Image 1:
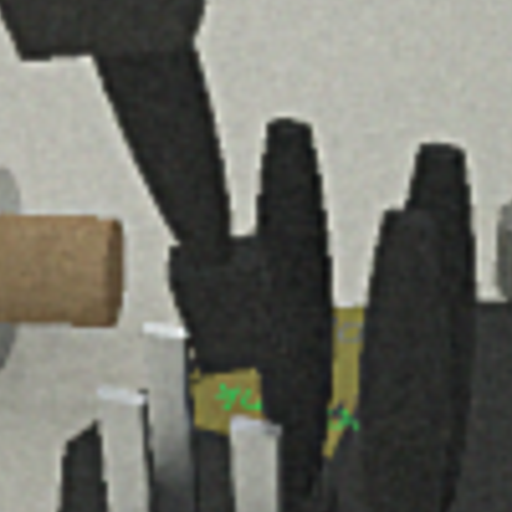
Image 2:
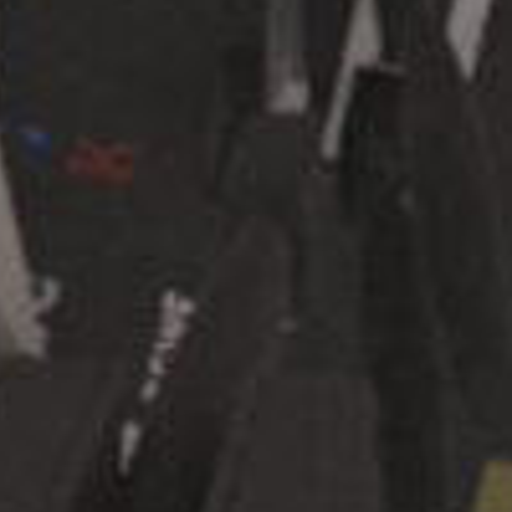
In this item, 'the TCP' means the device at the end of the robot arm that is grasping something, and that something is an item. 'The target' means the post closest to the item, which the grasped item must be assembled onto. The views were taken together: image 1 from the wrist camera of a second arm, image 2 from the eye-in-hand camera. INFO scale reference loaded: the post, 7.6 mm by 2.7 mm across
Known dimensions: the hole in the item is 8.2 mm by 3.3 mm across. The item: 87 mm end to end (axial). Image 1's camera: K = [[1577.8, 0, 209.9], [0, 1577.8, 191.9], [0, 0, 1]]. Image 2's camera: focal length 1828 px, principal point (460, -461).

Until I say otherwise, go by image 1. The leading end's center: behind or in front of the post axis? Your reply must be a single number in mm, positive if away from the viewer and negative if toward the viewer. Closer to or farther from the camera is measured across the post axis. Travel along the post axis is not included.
0
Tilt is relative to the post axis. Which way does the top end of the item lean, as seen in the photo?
Left
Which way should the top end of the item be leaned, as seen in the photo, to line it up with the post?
Right
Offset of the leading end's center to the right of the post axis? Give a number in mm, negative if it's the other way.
-1
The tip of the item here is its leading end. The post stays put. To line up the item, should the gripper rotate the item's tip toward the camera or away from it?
Rotate the tip 6° toward the camera.
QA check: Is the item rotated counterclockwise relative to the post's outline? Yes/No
Yes
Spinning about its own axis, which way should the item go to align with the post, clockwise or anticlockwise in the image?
It should go clockwise.
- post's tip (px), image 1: (256, 426)
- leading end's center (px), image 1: (243, 353)
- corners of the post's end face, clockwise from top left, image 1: (235, 415), (284, 426), (278, 438), (228, 427)
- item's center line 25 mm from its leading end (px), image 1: (199, 220)
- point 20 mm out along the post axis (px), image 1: (252, 316)
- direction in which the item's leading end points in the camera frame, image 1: [0.24, 0.75, 0.62]
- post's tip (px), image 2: (288, 116)
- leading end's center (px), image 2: (290, 171)
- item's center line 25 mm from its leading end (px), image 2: (255, 281)
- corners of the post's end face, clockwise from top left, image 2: (283, 81), (309, 85), (293, 151), (267, 147)
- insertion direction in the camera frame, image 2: [-0.11, -0.20, 0.97]
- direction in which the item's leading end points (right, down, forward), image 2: [0.03, -0.02, 1.00]
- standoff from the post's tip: 13 mm
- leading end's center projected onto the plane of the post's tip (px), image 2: (288, 103)
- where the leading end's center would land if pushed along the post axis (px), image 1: (246, 426)
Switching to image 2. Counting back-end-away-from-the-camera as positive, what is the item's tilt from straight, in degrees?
-10 degrees
